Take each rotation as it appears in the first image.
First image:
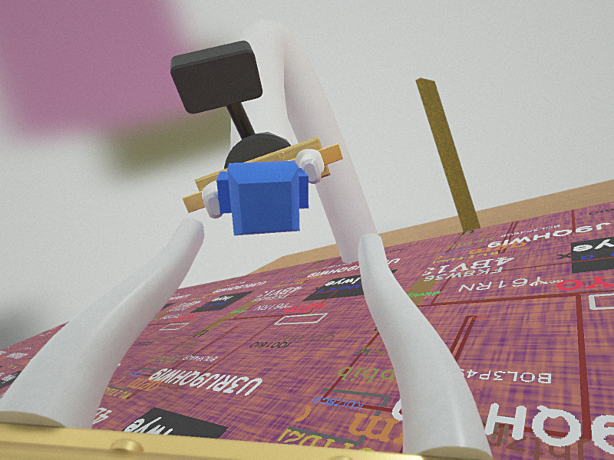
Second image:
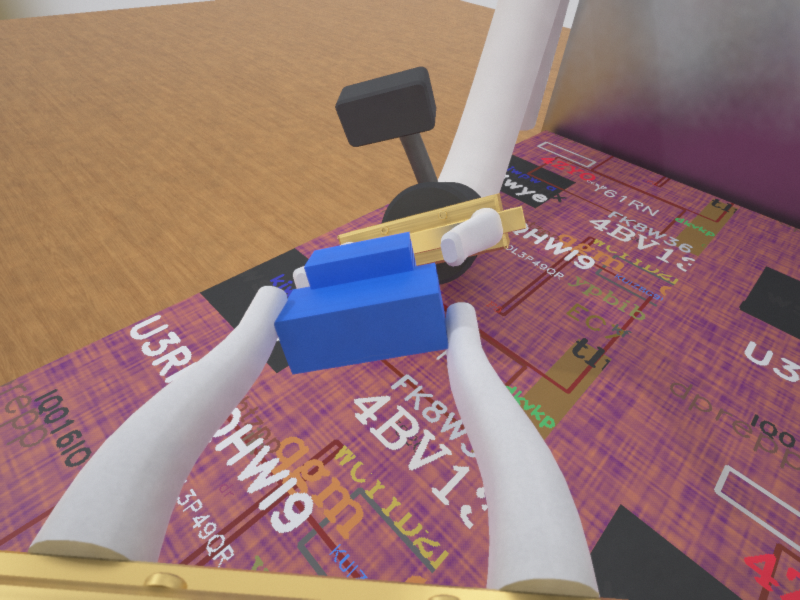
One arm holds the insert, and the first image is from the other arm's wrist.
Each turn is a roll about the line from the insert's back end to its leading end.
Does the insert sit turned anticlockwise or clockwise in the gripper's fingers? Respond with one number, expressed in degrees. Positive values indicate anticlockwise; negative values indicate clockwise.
-17
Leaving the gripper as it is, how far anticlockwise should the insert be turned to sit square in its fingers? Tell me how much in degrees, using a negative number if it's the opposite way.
17
